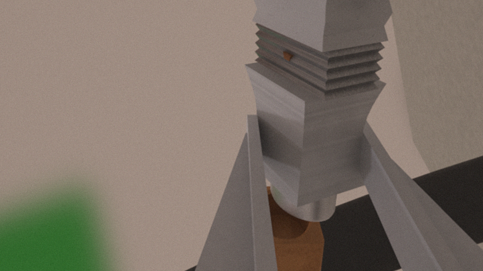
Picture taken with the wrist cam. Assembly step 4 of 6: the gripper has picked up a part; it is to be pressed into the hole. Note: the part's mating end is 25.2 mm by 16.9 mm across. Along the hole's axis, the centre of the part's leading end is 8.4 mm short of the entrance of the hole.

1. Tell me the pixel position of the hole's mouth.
(282, 211)
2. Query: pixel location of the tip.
(301, 199)
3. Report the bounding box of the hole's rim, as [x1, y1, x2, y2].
[256, 190, 309, 236]
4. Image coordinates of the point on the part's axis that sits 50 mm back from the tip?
(314, 42)
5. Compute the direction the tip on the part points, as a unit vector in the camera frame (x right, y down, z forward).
[0.00, 0.88, 0.47]
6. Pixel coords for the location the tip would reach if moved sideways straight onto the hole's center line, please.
(284, 190)
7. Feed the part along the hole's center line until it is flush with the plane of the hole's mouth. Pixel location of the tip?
(299, 220)
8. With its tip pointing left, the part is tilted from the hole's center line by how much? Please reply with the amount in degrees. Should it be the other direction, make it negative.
0
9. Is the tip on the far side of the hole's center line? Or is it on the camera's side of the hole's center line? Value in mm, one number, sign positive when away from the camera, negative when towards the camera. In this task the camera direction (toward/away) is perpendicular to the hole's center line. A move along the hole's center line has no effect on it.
-4.0
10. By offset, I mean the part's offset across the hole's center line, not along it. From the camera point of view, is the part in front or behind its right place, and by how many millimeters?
In front, 4.0 mm
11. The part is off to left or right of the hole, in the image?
Right
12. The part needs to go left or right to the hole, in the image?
Left
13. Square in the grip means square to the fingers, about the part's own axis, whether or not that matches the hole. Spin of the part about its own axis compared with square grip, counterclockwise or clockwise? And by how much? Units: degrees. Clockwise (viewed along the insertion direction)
Counterclockwise, 27°
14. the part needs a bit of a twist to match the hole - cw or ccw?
cw
